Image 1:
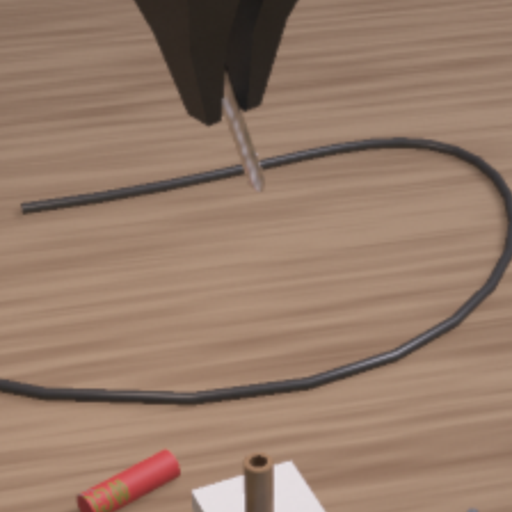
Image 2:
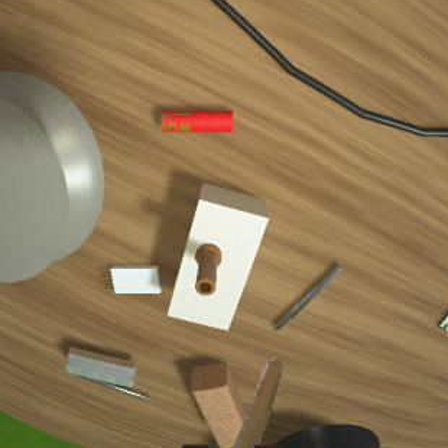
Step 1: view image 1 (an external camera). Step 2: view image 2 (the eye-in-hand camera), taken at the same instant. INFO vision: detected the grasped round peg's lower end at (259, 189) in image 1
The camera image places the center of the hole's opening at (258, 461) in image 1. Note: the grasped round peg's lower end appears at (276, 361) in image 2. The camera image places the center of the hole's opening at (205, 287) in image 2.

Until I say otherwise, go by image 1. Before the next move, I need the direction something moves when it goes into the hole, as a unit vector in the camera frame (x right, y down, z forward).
[-0.05, 0.77, 0.63]

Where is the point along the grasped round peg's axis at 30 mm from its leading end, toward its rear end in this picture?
(230, 106)

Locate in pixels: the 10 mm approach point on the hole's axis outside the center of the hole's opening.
(257, 435)

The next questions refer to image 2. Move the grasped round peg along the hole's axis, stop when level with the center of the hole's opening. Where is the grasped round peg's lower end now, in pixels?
(259, 236)

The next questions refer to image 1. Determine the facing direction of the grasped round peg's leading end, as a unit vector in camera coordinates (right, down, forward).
[0.17, 0.61, 0.77]

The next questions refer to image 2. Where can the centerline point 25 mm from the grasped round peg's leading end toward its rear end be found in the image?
(248, 440)

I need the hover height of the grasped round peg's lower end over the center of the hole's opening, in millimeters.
70.7 mm

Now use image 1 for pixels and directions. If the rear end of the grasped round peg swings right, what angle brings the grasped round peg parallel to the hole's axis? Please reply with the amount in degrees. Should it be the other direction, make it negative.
+13

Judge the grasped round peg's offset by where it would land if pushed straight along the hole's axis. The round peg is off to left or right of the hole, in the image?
Right

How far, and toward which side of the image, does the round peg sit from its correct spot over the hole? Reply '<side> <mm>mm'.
right 2.1mm

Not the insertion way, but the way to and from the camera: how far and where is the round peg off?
32.0 mm too far from the camera

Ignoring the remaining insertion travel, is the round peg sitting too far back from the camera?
Yes.

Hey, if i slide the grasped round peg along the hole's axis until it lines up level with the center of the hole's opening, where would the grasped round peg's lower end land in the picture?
(264, 390)

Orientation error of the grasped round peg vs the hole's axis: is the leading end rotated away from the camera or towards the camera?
away

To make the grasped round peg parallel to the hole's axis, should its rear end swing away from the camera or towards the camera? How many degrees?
away, 12°
